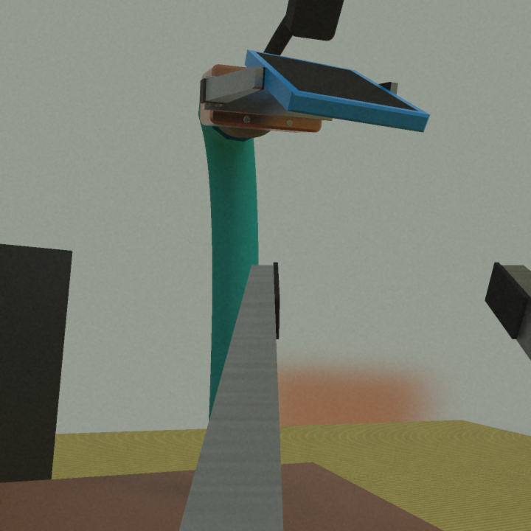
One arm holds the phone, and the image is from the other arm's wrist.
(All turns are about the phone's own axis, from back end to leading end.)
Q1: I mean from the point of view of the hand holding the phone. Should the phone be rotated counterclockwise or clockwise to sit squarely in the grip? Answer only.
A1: Clockwise

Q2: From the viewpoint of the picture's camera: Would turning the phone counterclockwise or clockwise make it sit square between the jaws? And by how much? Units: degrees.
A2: Counterclockwise, 3 degrees
